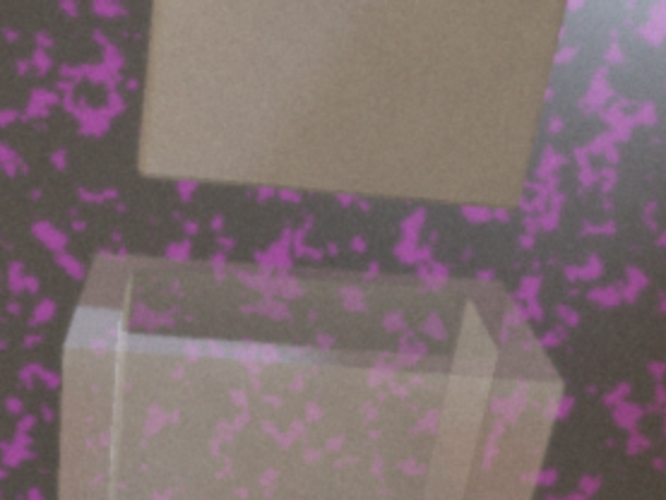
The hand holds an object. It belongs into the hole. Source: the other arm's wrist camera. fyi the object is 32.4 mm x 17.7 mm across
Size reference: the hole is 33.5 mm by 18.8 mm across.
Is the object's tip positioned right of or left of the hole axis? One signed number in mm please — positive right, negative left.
-0.3

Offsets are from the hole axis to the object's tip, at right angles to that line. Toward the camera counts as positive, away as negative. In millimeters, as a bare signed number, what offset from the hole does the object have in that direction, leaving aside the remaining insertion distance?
-3.4

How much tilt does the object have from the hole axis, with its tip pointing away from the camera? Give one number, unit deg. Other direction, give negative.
-7.2

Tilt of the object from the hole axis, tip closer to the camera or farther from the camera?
Closer

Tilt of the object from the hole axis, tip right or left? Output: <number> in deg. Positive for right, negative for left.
-1.0

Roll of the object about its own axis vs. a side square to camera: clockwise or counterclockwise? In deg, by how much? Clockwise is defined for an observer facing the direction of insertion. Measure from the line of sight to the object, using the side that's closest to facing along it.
Counterclockwise, 5.6°
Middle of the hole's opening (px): (301, 310)
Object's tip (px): (317, 182)
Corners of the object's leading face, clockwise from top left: (150, 158), (473, 187), (514, 210), (140, 176)
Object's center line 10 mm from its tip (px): (336, 62)
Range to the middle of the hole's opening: 11.2 cm
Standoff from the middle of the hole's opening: 11.0 mm
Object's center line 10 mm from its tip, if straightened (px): (334, 63)
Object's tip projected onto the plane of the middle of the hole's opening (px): (300, 298)
